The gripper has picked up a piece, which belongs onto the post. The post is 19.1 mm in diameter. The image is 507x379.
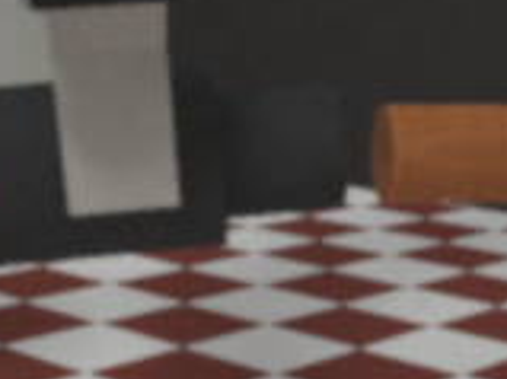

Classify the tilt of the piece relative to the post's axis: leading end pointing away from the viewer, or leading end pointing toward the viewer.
Toward
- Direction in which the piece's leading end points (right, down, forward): [0.99, -0.11, 0.07]
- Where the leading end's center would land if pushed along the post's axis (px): [383, 146]
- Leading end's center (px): [338, 146]
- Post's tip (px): [381, 154]
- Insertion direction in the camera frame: [0.98, -0.03, 0.18]
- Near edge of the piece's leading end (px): [345, 146]

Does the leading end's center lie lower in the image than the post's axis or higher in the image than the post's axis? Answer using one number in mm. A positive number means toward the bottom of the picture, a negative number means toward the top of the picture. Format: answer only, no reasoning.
-1.4

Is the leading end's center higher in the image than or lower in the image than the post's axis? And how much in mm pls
1.4 mm higher
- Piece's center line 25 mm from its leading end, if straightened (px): [211, 145]
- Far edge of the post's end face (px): [371, 153]
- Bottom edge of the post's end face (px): [381, 202]

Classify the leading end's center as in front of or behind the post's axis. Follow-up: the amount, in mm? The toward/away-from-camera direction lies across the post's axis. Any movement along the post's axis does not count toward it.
Can't tell exactly from this view: somewhere between 10.0 mm in front and 2.0 mm behind. A closer look or another angle would help.
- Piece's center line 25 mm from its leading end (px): [211, 158]
